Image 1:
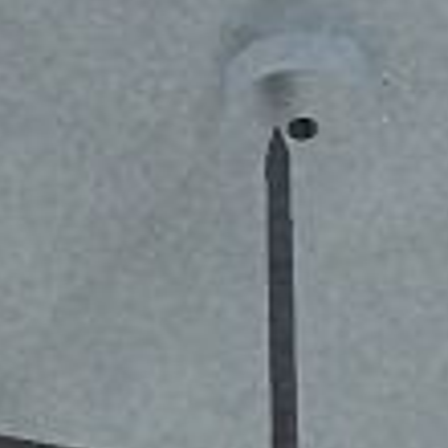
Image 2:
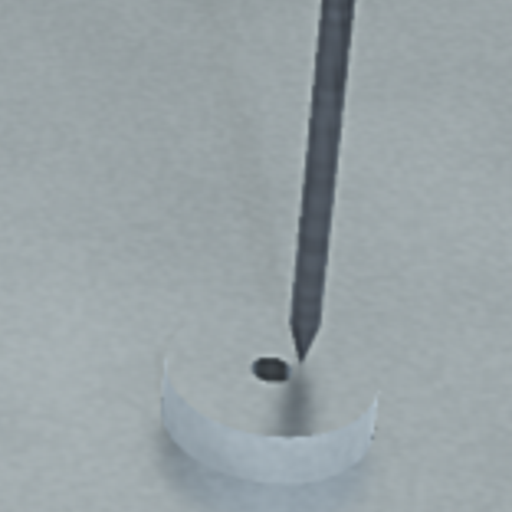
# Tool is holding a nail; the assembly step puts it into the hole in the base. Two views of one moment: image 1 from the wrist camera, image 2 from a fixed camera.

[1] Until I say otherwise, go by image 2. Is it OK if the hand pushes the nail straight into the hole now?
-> Not yet. Move the nail 1.7 mm to the left and 1.1 mm toward the viewer. Then slide it straight in.
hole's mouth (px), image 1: (302, 129)
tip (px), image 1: (277, 126)
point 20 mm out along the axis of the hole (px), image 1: (309, 340)
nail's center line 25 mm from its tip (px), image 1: (283, 396)
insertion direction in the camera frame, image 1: [-0.02, -0.90, 0.43]
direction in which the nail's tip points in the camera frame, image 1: [-0.02, -0.90, 0.43]
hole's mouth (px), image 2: (271, 369)
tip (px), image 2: (301, 361)
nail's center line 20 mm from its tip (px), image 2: (328, 93)
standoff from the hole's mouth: 0.2 mm
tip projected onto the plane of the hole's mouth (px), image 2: (300, 363)
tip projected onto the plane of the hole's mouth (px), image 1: (277, 125)
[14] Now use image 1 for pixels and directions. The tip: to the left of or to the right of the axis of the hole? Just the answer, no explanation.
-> left
